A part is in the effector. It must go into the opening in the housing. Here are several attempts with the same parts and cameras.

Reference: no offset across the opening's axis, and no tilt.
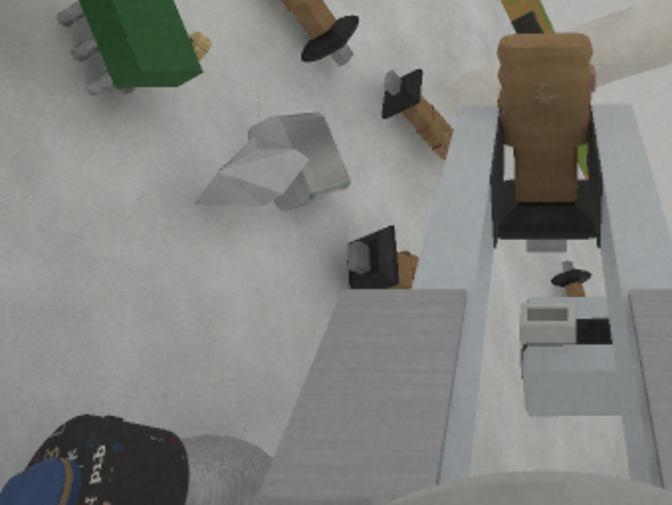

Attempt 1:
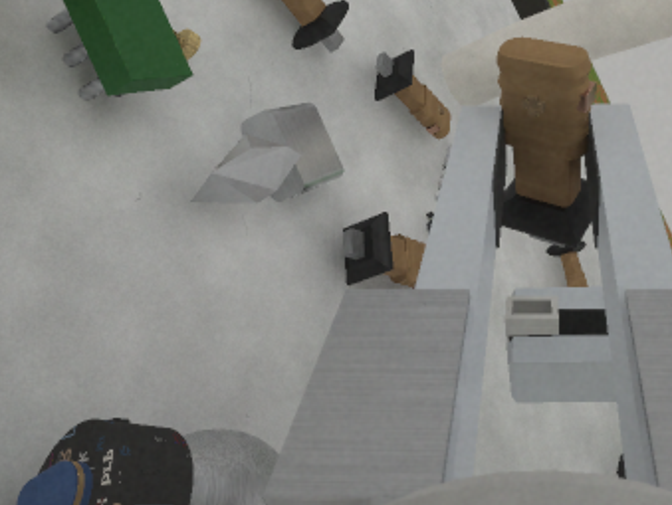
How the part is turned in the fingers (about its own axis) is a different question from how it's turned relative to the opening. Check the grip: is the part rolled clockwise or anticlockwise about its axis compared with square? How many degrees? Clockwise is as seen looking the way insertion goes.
24.4 degrees clockwise

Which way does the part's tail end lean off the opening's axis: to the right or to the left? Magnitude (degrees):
0.9 degrees left

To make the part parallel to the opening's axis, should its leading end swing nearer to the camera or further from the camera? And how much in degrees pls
5.7 degrees nearer

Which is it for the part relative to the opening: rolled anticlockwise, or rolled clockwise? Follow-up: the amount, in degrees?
24.5 degrees clockwise

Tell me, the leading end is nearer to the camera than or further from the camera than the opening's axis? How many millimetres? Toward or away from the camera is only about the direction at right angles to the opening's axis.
0.3 mm nearer

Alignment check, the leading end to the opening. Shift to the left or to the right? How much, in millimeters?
6.3 mm left

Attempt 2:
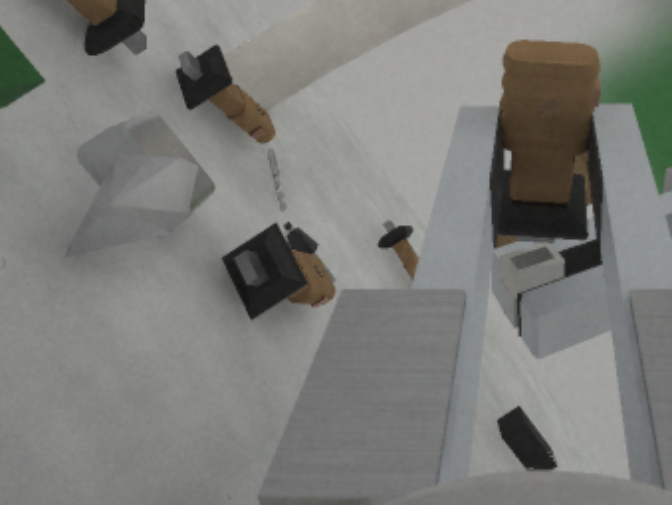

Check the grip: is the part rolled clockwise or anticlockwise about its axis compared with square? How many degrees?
0.4 degrees clockwise

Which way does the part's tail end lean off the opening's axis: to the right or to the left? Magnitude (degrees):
2.7 degrees right

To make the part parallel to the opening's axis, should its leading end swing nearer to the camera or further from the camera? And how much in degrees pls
5.4 degrees nearer

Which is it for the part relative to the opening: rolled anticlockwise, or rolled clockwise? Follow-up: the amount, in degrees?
27.9 degrees clockwise

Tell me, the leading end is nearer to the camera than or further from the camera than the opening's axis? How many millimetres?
1.3 mm nearer

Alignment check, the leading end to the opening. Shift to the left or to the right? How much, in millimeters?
0.7 mm left
